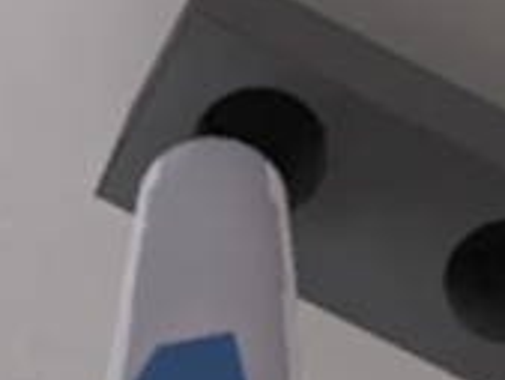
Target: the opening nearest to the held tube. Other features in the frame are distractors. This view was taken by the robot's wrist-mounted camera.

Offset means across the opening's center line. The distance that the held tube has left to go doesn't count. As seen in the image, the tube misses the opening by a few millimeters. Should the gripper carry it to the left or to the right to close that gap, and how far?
To the right, 7.8 mm
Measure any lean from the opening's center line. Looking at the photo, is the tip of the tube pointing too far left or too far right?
It's pointing too far left.
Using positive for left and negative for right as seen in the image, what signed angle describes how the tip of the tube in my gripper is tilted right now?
3°
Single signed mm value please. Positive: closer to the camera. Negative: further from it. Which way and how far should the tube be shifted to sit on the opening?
4.7
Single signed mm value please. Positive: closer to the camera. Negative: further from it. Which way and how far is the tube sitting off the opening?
-4.7
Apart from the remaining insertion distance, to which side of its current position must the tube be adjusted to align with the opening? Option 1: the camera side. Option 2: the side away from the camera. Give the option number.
1
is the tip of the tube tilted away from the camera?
no
